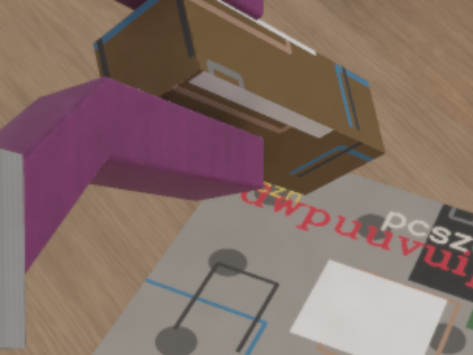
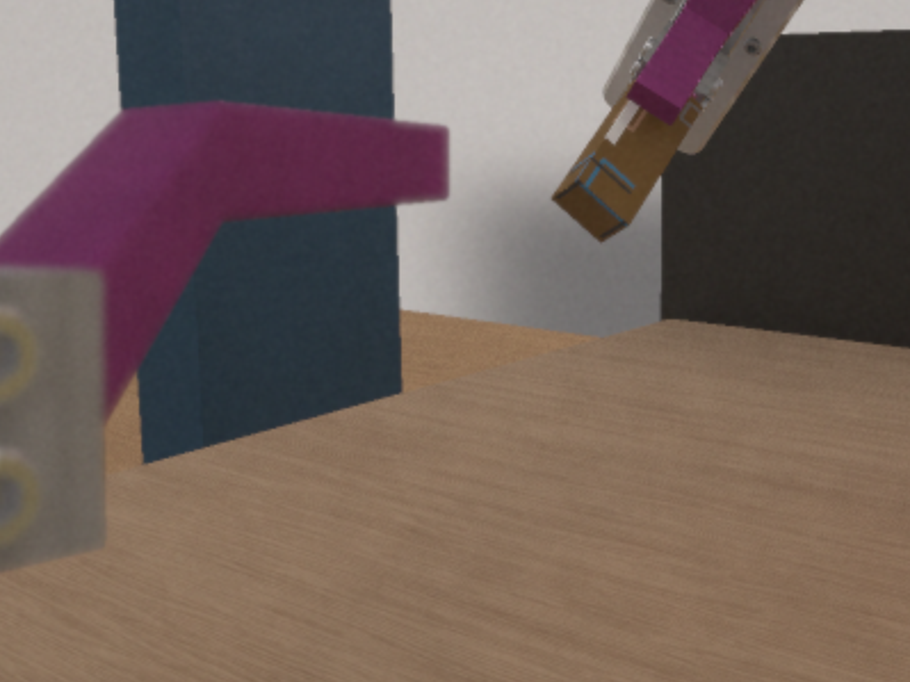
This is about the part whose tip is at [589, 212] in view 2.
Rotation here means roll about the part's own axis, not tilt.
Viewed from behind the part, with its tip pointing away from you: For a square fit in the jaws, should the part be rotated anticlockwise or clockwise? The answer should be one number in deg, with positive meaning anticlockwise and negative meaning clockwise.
-15.7
